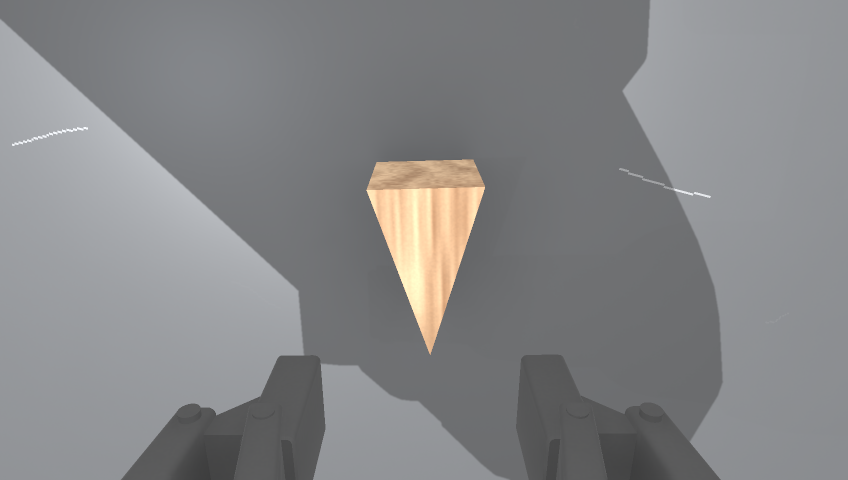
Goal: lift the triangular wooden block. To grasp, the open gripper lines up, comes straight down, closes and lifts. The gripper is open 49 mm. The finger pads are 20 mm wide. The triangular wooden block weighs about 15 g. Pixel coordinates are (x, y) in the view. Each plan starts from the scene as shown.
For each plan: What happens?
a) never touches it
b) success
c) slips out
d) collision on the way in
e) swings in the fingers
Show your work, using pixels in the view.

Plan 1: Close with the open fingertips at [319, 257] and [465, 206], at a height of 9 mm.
Way in: a finger hits the triangular wooden block at [465, 193].
Answer: d

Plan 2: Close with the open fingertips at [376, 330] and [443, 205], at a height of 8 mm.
Way in: a finger hits the triangular wooden block at [411, 211].
Answer: d
